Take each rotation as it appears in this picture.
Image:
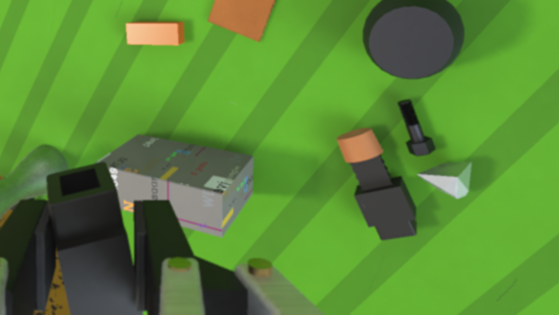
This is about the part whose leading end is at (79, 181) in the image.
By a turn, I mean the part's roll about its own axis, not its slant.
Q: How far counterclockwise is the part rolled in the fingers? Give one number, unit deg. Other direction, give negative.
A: 9
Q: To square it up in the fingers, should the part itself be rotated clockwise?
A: Yes
